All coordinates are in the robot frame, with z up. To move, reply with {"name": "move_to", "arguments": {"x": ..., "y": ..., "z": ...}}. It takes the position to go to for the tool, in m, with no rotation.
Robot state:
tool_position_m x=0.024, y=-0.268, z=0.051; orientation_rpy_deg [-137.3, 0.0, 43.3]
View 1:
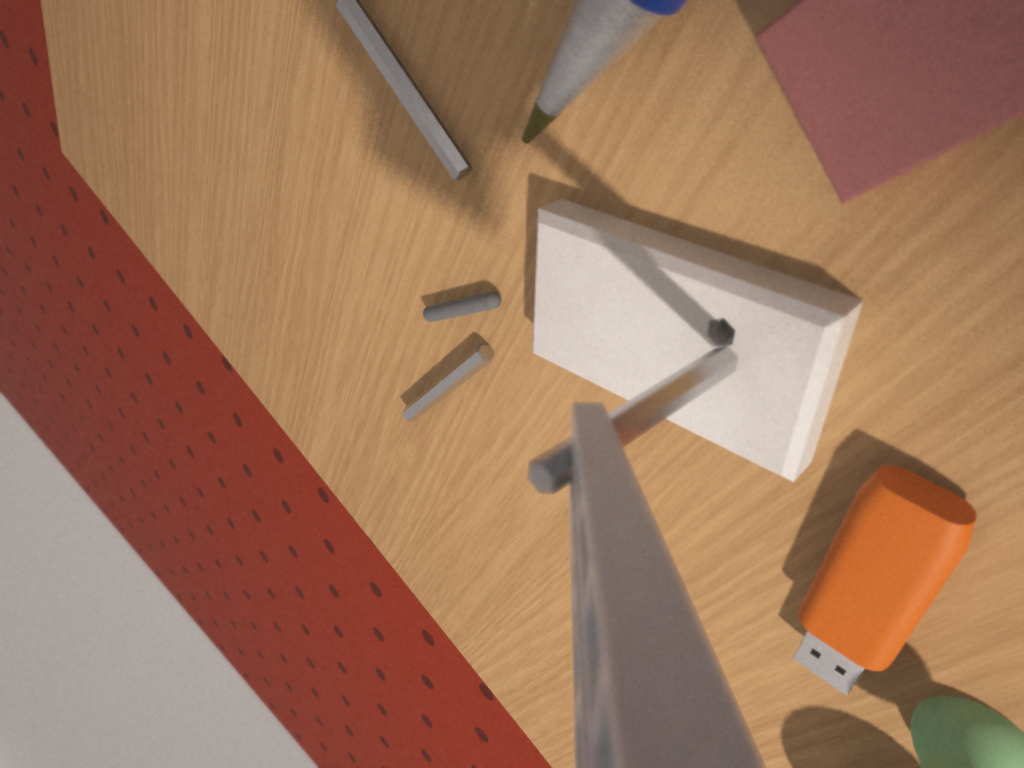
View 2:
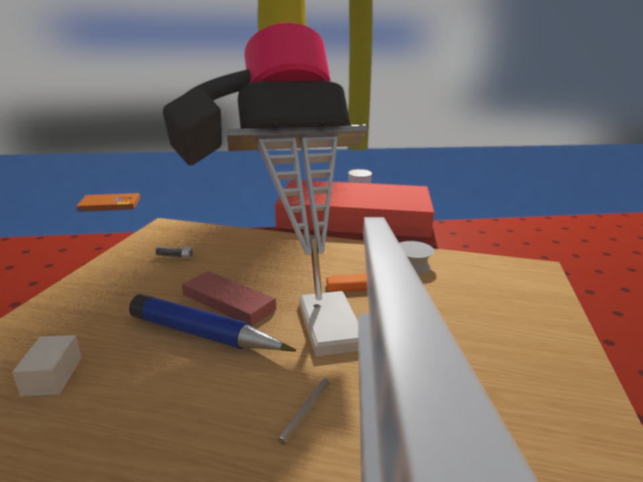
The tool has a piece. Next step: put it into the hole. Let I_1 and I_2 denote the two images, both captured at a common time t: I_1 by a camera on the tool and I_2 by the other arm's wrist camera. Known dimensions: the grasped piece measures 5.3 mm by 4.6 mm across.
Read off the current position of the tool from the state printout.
x=0.024, y=-0.268, z=0.051

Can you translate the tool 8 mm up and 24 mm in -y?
{"name": "move_to", "arguments": {"x": 0.024, "y": -0.292, "z": 0.059}}
